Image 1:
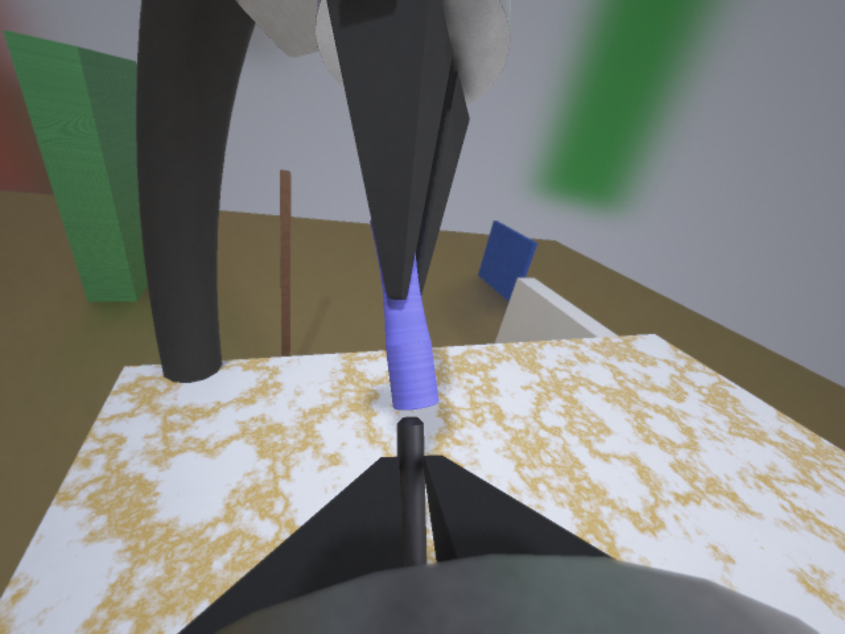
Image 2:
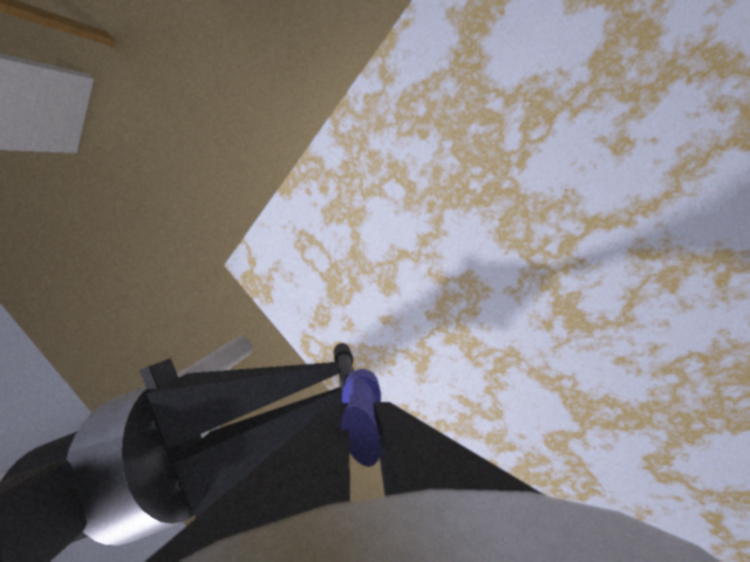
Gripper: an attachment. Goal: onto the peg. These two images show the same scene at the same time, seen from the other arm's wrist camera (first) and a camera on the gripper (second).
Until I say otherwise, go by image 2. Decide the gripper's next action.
Tilt the attachment's tail end 5 degrees to the right and 6 degrees away from the viewer, pivoting on its leading end. Shift the attachment 6 mm to the left and 2 mm toward the viewer. Then slide it straight on.
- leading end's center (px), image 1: (416, 404)
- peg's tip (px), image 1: (410, 417)
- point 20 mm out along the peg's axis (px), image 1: (409, 360)
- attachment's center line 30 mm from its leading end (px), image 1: (405, 324)
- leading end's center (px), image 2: (362, 385)
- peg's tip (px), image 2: (349, 384)
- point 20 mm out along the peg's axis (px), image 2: (351, 396)
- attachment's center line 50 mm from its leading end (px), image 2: (361, 414)
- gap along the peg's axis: 4 mm
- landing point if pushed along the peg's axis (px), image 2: (361, 383)
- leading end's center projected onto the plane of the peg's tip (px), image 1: (416, 415)
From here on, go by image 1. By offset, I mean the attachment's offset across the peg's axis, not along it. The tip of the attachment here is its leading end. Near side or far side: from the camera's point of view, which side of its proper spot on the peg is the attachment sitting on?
Far side
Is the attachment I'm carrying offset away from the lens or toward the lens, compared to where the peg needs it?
It's offset away from the lens.
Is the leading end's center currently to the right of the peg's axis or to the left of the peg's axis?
right
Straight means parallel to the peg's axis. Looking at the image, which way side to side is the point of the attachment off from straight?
Right
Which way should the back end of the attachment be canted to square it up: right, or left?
It should be canted right.
